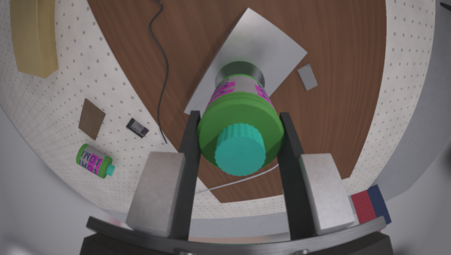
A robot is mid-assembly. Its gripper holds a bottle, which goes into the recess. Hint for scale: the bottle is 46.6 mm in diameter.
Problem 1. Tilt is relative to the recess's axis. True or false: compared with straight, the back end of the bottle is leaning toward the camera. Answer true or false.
true
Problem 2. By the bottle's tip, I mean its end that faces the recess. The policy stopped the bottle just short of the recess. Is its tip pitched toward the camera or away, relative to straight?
Its tip is pitched away from the camera.
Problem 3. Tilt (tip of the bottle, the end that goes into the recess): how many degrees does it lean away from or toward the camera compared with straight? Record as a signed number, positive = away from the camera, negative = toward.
13°
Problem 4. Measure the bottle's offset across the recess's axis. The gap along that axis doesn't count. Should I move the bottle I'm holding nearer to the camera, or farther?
I should move it nearer.
